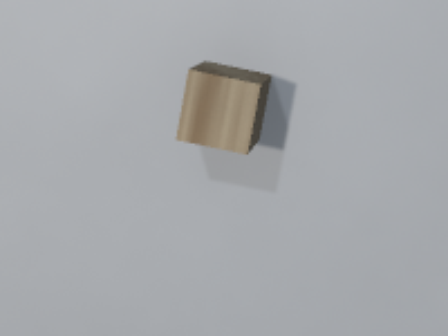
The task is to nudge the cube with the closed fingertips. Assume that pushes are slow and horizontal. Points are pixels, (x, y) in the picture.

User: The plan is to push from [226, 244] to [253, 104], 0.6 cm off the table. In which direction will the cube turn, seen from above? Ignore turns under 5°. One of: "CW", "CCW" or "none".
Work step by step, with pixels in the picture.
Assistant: In the picture, it goes mostly up.
The center of mass is at [225, 106]. Projected to the push's height, it's at [229, 103].
The push's line passes right of the center of mass.
Pushing up, right of the center of mass, turns it counterclockwise.
Answer: CCW
